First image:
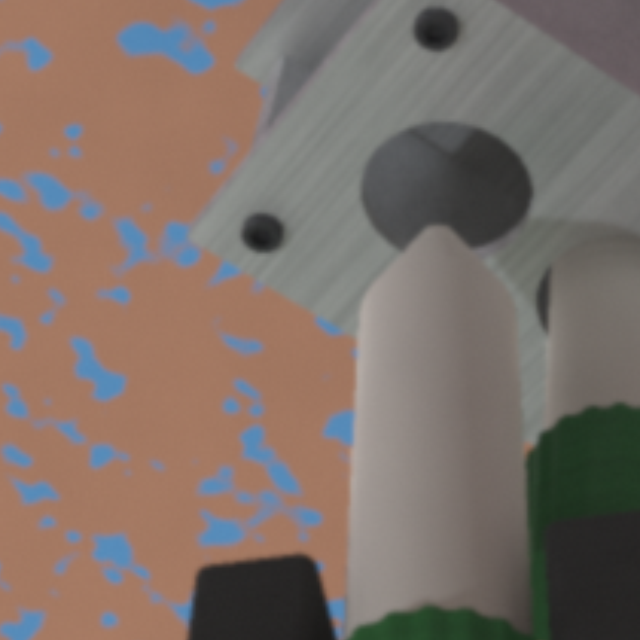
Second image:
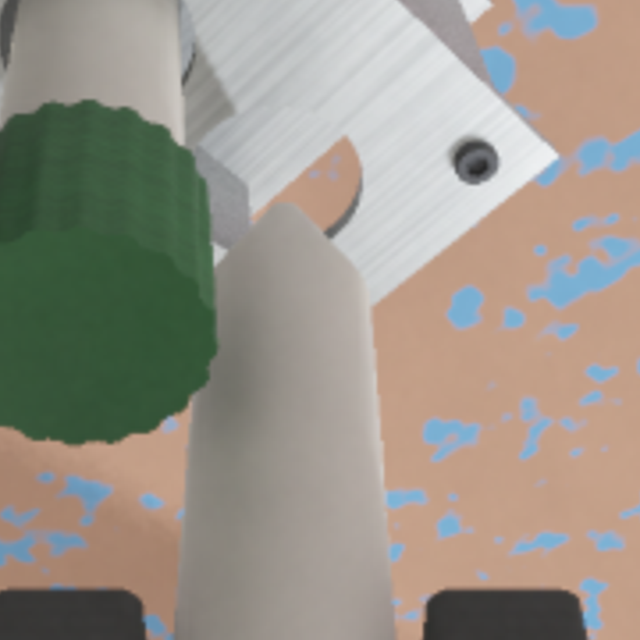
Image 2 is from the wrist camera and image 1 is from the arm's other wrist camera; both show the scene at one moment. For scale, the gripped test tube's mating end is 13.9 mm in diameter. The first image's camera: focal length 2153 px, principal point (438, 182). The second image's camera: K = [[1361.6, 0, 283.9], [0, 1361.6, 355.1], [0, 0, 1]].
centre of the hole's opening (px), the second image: (273, 186)
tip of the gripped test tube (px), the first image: (438, 240)
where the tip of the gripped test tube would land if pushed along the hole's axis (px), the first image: (443, 201)
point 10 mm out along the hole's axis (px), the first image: (439, 256)
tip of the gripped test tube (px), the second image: (284, 218)
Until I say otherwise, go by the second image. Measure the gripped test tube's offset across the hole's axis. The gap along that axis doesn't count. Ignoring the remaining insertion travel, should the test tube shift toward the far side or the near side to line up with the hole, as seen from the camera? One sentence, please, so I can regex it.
It should shift toward the far side.
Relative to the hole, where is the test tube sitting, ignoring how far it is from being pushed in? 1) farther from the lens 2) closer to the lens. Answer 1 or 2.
2
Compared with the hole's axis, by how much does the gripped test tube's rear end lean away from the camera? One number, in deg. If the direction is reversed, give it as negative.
1
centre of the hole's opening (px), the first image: (447, 194)
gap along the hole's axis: 6 mm
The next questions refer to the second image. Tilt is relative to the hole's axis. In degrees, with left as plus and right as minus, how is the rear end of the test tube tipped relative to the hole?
+4°
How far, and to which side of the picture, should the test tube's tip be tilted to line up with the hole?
4° to the left
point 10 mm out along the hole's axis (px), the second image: (281, 249)
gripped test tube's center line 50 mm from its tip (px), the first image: (438, 622)
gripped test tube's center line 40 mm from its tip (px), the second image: (284, 569)
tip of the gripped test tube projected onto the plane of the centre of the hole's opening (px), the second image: (279, 179)
